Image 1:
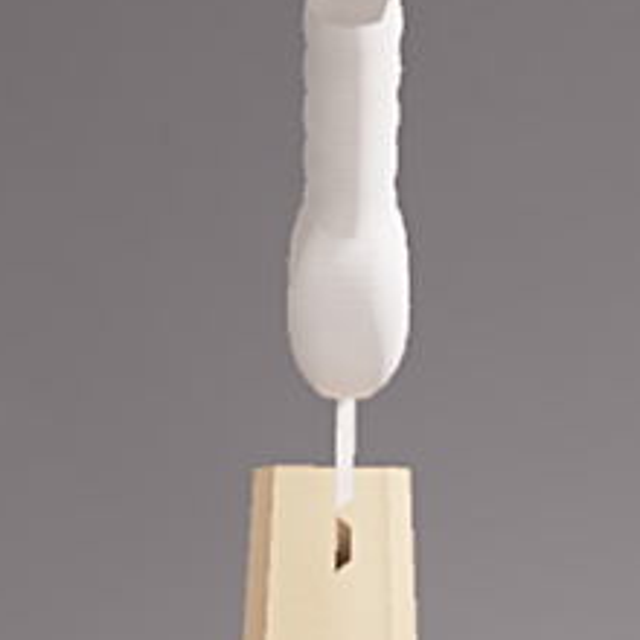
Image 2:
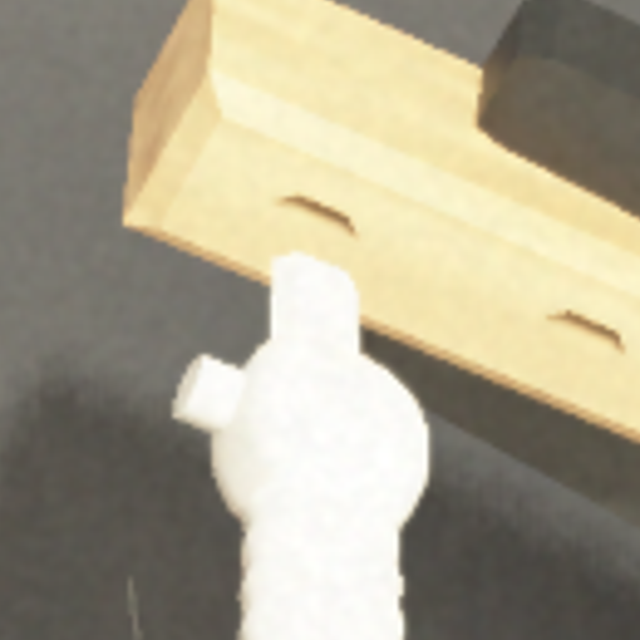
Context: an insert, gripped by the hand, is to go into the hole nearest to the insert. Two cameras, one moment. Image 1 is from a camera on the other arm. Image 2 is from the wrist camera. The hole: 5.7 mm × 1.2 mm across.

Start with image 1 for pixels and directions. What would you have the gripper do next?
It's lined up and straight, so guide it straight in.
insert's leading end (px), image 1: (344, 482)
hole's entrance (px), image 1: (343, 543)
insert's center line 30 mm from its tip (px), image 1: (350, 97)
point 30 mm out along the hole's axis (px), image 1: (350, 181)
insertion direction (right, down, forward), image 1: [-0.01, 0.81, 0.59]
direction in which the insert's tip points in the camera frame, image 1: [-0.01, 0.81, 0.59]
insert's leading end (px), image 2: (318, 269)
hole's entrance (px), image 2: (319, 212)
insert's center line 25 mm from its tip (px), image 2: (321, 558)
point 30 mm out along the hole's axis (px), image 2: (321, 548)
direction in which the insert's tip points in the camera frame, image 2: [0.01, -0.50, 0.87]
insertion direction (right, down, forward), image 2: [0.01, -0.50, 0.87]
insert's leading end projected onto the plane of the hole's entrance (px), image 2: (318, 213)
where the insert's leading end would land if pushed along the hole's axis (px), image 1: (343, 543)
